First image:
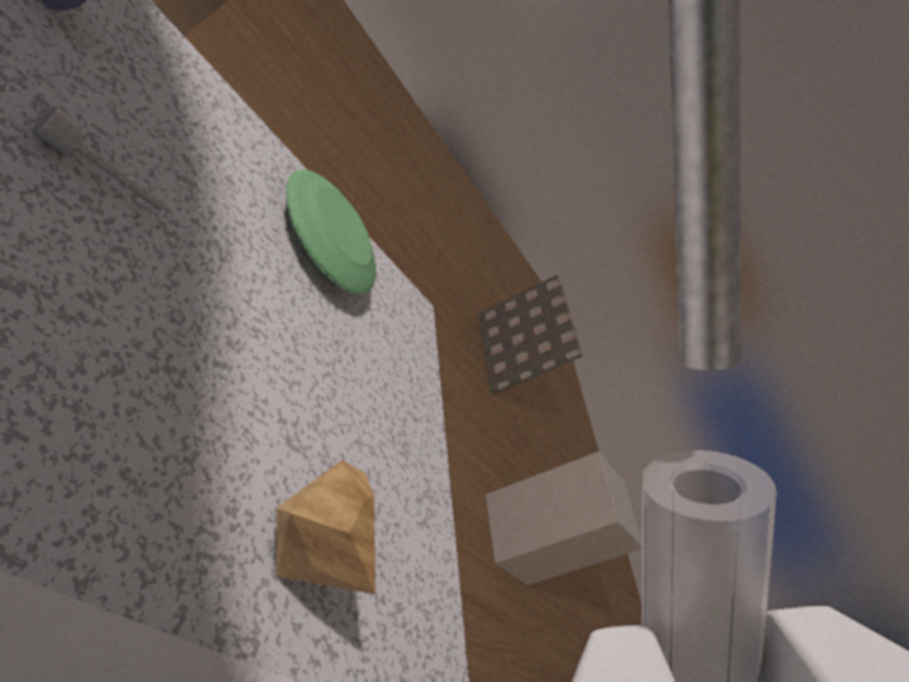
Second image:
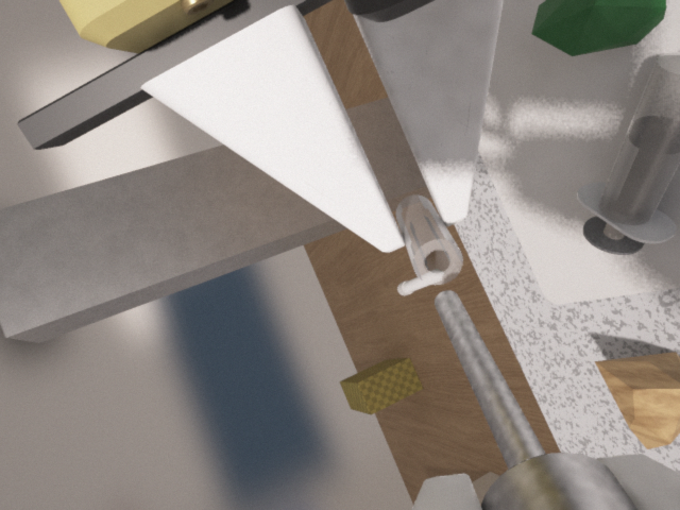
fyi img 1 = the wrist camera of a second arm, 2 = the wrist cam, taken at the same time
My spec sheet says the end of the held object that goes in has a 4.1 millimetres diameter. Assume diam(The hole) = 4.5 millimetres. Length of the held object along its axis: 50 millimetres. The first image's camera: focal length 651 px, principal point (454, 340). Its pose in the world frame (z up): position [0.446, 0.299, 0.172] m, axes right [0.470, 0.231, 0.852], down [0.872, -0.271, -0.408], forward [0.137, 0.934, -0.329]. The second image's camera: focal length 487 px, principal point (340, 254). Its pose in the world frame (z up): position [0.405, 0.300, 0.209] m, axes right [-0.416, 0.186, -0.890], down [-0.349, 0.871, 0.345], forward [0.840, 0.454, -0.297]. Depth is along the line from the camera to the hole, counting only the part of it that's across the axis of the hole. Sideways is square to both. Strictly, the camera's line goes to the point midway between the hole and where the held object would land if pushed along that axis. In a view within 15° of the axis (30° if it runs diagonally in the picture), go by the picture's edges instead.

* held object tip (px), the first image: (709, 359)
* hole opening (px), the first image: (706, 482)
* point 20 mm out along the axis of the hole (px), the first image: (717, 194)
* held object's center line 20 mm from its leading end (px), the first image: (704, 55)
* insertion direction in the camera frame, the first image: [0.10, 0.93, 0.35]
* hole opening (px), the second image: (438, 262)
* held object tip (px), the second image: (446, 301)
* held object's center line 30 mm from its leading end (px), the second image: (515, 437)
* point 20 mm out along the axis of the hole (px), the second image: (464, 318)
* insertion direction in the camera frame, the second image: [0.00, -0.38, 0.93]
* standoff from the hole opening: 0.78 cm
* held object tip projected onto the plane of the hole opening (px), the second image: (438, 281)
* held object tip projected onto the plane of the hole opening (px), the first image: (706, 456)
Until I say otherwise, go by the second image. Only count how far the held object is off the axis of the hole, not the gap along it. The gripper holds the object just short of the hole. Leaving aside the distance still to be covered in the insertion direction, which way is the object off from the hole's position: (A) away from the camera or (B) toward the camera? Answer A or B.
A
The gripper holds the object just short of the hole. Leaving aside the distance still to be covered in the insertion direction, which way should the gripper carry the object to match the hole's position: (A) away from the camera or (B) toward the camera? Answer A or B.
B
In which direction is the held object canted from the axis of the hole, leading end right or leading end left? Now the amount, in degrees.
left, 2°
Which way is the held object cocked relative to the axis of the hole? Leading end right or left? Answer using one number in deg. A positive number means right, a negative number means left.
-2
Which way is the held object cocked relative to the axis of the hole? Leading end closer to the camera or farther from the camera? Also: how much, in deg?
closer, 3°
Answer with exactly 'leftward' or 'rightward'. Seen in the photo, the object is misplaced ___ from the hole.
leftward
